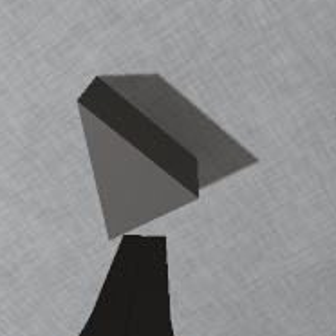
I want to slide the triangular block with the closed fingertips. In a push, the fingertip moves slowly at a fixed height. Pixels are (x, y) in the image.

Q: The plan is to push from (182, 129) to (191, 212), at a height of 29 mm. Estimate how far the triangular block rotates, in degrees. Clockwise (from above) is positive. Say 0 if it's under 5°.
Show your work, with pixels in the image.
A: In the image, it goes mostly down.
The center of mass is at (134, 162). Projected to the push's height, it's at (133, 168).
The push's line passes right of the center of mass.
Pushing down, right of the center of mass, turns it clockwise.
Answer: 28
